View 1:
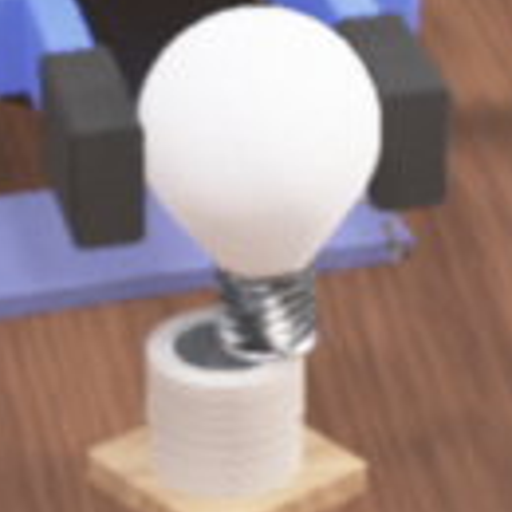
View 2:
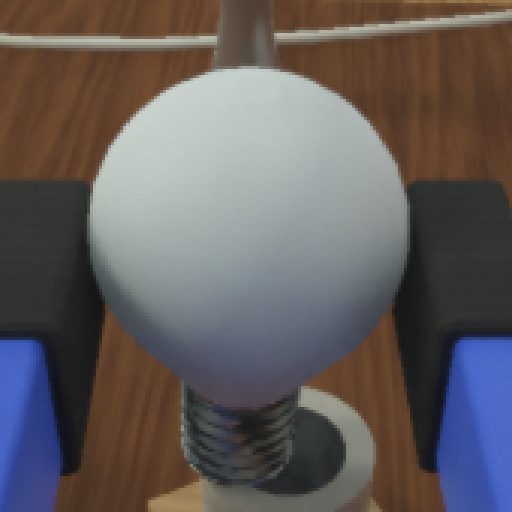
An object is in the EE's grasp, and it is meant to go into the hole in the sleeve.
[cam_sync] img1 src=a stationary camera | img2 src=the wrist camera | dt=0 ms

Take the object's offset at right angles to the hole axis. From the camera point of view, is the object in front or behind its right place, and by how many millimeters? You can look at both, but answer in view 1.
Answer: Behind, 1 mm
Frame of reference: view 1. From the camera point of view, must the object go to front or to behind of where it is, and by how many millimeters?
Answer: To front, 1 mm
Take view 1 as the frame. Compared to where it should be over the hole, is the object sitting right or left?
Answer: right
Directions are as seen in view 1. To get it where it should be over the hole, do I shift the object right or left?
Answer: left
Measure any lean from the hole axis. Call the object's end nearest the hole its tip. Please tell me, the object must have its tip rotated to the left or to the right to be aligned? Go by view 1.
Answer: To the left.
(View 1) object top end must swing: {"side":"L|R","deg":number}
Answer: {"side":"R","deg":2.5}
